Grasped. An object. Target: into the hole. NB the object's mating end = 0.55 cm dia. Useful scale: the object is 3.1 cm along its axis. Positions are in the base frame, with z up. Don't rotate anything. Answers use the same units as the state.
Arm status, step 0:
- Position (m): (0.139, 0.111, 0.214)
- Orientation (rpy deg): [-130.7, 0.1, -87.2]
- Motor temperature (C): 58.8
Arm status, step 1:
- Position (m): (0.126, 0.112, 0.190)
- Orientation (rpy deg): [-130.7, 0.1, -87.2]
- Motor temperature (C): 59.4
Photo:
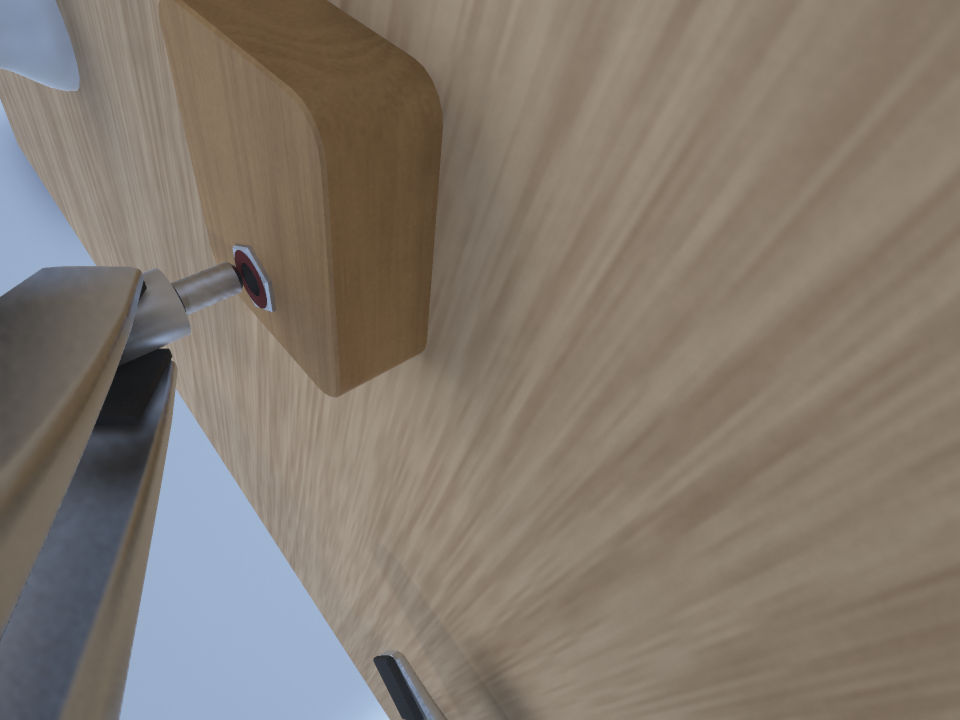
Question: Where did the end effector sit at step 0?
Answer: (0.139, 0.111, 0.214)
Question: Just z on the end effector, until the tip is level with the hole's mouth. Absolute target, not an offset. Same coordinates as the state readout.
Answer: (0.126, 0.112, 0.189)
